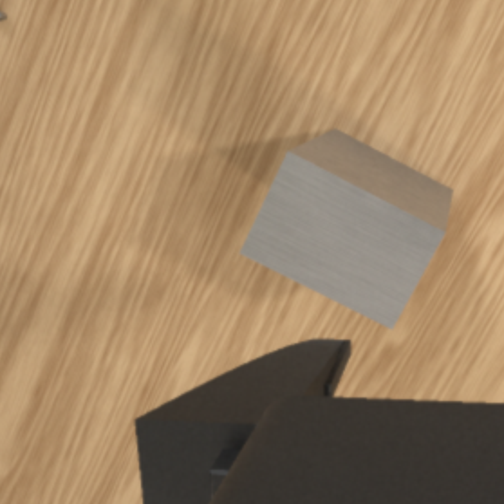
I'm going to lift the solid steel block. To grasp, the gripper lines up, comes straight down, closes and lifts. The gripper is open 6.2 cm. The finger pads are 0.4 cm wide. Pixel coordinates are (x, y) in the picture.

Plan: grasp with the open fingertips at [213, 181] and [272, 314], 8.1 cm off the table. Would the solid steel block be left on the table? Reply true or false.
true
